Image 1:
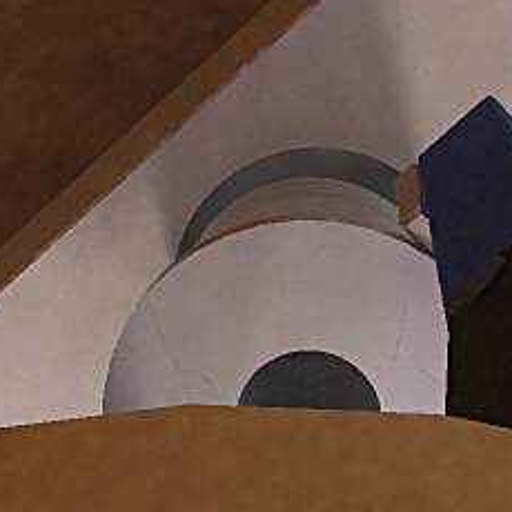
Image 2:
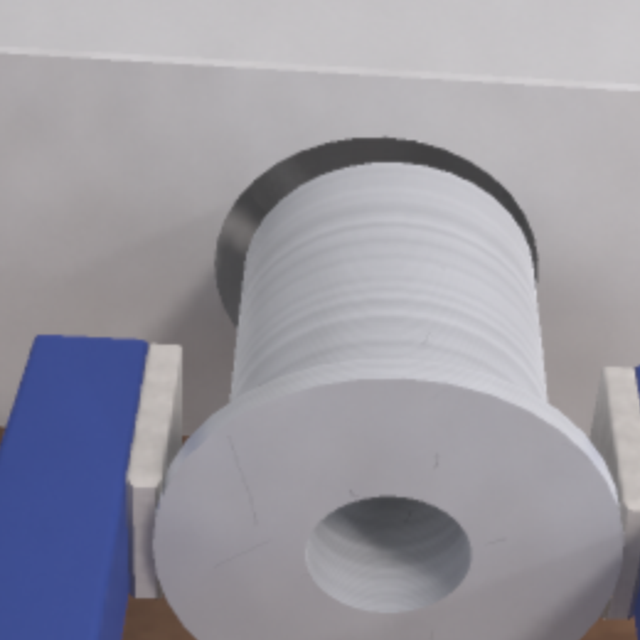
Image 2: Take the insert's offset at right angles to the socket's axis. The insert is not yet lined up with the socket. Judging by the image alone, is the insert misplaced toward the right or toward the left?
Toward the right
